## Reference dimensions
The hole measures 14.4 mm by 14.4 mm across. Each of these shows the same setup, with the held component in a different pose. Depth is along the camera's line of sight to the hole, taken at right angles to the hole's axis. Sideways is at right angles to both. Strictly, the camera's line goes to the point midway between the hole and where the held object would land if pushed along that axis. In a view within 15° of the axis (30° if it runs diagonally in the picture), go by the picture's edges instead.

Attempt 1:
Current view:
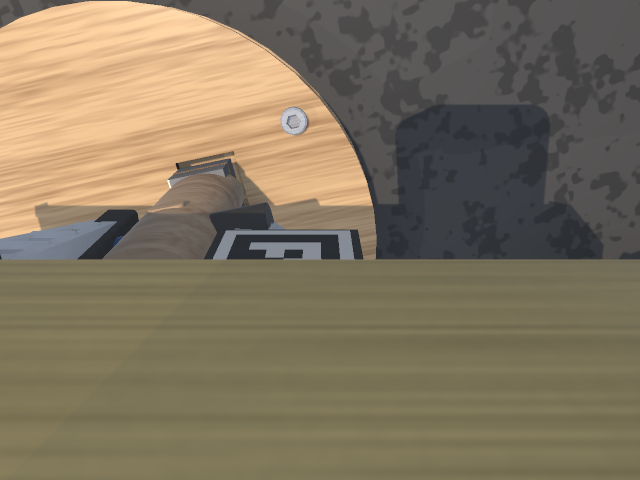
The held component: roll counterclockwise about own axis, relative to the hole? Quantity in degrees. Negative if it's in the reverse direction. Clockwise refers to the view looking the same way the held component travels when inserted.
0

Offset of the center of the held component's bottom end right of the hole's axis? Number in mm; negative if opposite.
0

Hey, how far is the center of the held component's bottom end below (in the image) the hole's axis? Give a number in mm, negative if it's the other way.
0

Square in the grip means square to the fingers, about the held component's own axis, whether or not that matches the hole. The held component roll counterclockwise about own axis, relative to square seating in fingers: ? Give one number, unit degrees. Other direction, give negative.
12

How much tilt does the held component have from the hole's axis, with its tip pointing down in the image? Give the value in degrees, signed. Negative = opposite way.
0

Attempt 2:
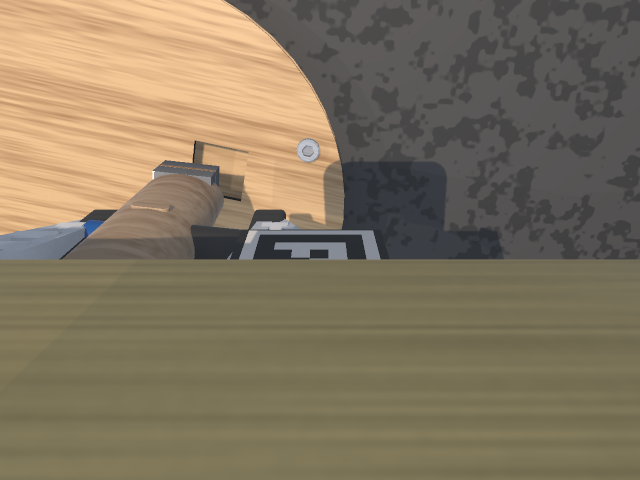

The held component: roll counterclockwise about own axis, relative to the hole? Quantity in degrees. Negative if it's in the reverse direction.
6

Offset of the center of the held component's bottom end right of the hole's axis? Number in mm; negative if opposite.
-3

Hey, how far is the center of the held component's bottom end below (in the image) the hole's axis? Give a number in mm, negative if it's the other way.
0

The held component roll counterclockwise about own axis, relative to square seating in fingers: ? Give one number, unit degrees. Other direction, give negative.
-7

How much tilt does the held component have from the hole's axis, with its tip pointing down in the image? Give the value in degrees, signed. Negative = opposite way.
0

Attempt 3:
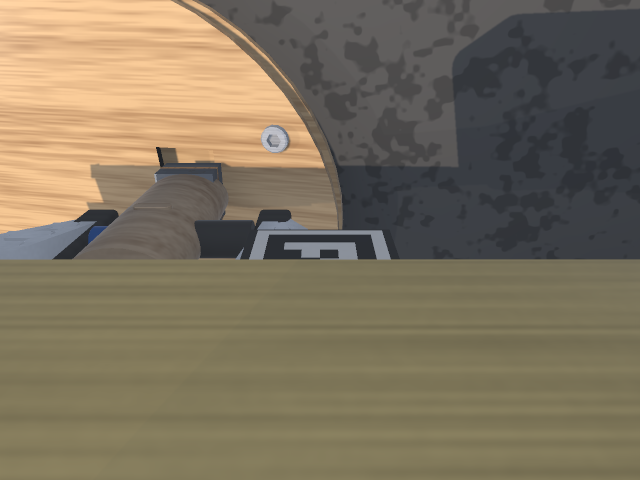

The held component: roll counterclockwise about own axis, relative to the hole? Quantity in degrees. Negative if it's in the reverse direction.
0

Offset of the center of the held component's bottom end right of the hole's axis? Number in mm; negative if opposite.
3

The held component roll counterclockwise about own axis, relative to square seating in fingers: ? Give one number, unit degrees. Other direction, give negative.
0

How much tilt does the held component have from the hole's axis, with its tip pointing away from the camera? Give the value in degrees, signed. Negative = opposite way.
14

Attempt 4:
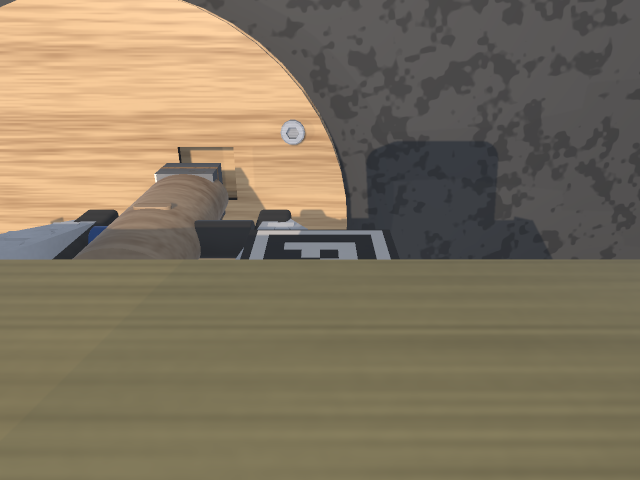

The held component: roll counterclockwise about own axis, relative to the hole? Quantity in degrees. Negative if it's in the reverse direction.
0

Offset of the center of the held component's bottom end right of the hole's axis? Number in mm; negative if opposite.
0

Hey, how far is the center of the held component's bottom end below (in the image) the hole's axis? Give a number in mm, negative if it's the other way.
0

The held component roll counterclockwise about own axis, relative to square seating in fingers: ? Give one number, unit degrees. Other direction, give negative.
0

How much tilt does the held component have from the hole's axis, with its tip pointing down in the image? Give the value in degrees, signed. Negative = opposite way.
0

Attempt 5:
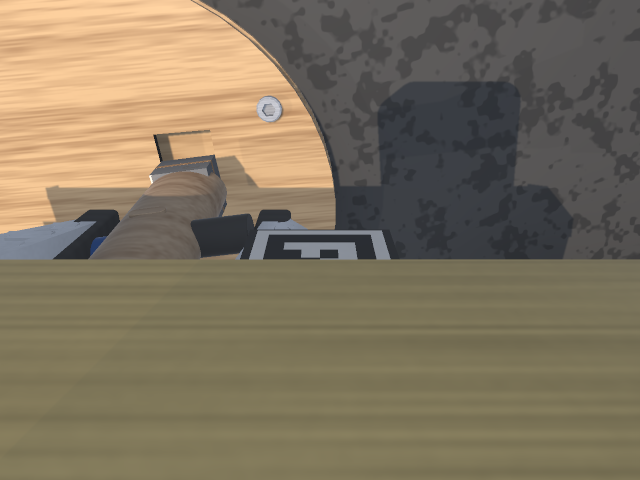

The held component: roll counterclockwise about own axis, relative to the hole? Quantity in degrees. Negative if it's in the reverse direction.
3

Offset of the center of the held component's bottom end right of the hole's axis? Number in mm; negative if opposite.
4

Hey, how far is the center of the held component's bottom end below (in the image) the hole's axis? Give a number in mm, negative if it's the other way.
2

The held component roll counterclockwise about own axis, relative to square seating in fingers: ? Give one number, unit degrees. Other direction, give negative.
7

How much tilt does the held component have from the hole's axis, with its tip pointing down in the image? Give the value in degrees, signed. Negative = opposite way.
0

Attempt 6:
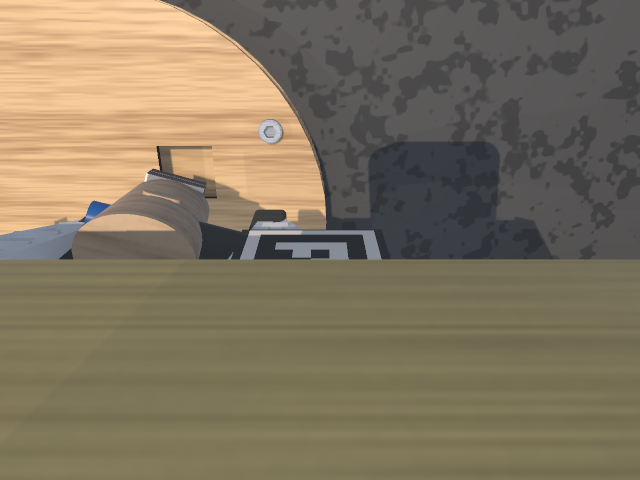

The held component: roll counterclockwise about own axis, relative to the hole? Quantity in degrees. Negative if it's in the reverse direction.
-18

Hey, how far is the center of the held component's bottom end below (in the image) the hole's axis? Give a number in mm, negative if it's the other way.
3

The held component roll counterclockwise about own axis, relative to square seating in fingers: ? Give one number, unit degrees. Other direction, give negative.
-17

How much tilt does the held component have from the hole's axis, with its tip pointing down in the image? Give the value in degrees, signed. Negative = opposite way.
9

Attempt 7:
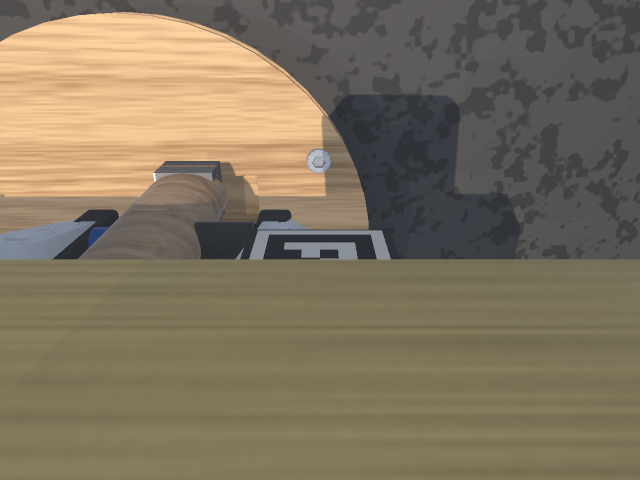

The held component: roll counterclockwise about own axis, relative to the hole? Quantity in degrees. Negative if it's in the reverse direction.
1

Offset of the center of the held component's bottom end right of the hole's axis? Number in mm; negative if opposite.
-9

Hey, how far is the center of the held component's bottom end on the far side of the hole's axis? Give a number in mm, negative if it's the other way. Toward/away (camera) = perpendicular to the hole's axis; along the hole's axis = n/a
-4

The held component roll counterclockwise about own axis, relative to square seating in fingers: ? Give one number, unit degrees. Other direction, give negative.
0

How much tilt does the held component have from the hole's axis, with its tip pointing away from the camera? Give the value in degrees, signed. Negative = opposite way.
1

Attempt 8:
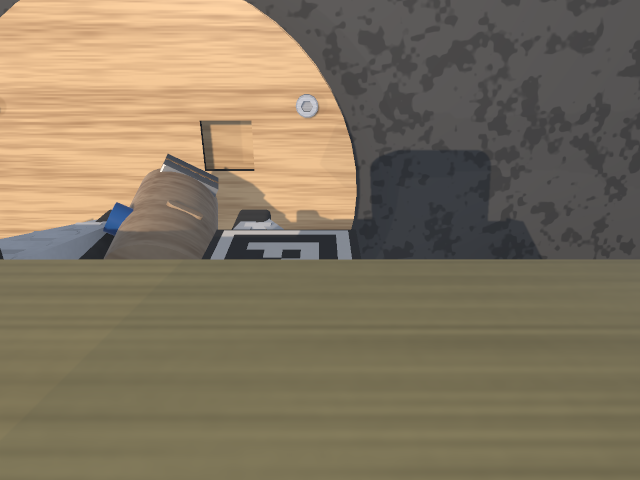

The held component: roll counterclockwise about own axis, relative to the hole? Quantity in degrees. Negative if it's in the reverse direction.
-31

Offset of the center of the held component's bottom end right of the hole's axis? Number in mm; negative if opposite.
-7

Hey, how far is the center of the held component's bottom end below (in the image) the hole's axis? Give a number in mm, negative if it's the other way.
5

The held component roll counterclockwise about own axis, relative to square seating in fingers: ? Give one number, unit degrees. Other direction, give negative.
-31

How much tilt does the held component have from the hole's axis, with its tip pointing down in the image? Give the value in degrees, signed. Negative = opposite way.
0
